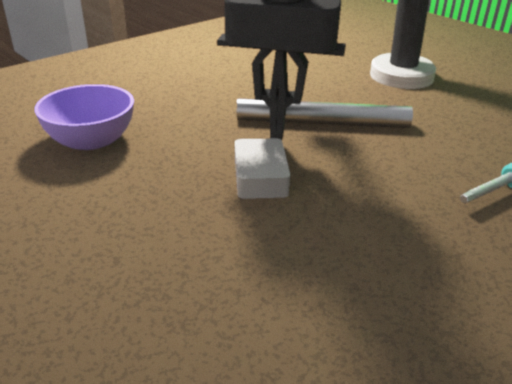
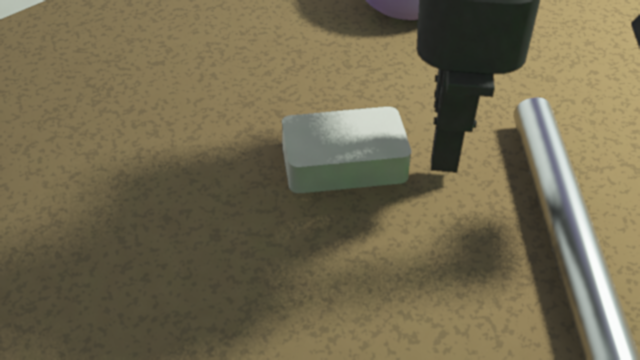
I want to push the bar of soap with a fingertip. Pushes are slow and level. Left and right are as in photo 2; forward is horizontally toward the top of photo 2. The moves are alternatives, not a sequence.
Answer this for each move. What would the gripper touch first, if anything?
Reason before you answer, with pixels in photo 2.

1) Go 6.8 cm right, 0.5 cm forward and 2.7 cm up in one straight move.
Path of the gripper's tip: [443, 165] to [558, 128]
Height above the table: 1.0 cm to 3.7 cm
Nothing is in the way.
Answer: Nothing

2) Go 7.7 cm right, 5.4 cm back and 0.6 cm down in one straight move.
Path of the gripper's tip: [443, 165] to [585, 236]
Height above the table: 1.0 cm to 0.5 cm
After 5.4 cm, a finger hits the steel rod at [537, 192].
Answer: The steel rod
